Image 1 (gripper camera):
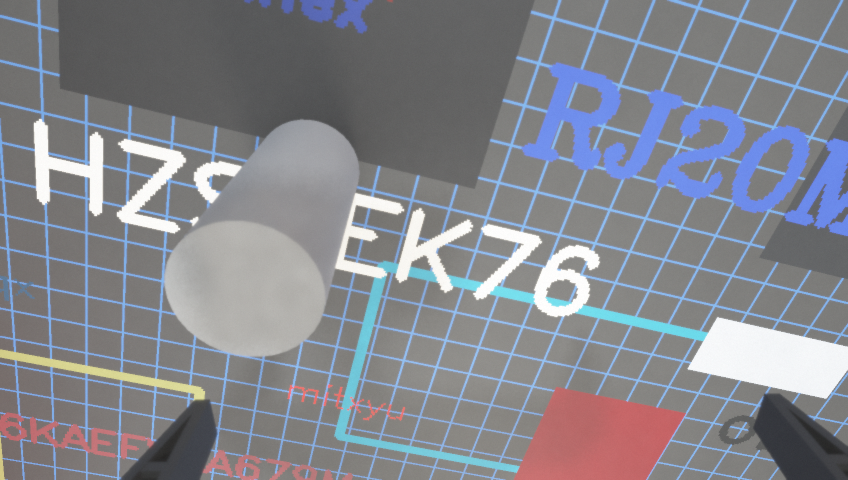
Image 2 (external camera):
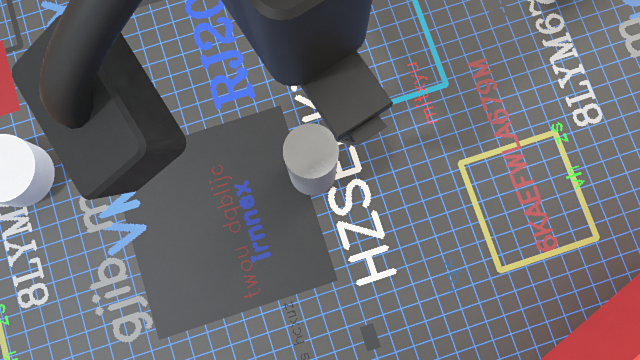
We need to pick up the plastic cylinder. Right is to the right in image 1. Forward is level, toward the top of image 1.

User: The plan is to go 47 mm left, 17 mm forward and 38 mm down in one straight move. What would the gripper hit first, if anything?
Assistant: Nothing
